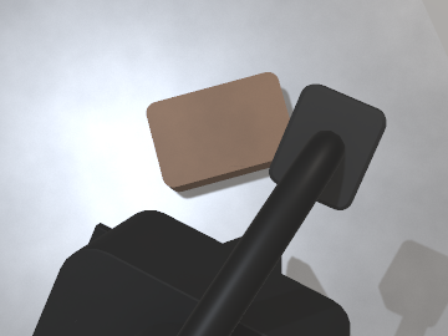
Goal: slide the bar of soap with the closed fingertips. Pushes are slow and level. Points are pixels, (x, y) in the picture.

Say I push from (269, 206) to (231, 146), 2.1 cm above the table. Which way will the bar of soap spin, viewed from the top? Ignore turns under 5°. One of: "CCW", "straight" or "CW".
straight
